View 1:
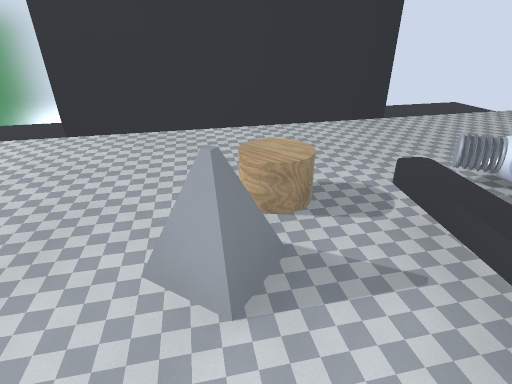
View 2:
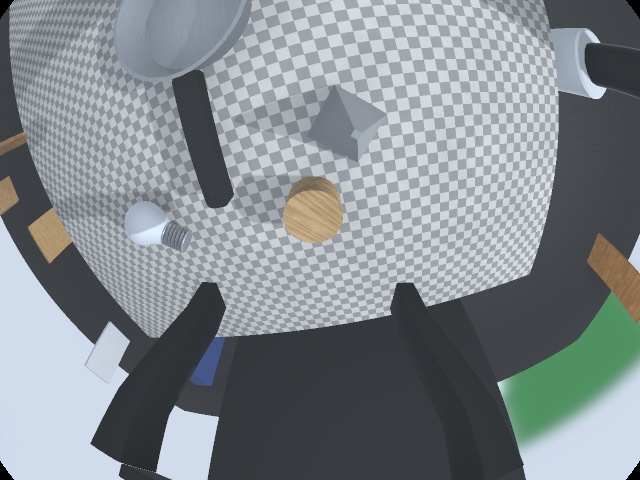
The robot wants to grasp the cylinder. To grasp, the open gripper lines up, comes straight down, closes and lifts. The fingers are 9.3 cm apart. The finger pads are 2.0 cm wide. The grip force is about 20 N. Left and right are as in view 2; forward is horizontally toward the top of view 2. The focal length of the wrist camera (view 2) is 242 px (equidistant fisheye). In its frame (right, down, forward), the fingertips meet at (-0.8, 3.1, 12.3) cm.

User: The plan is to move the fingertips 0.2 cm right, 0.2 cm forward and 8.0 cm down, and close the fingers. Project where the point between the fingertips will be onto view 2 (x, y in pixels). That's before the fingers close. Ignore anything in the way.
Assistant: (314, 219)

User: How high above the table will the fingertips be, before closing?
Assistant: 4.1 cm

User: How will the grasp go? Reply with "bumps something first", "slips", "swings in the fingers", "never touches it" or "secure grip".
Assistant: never touches it
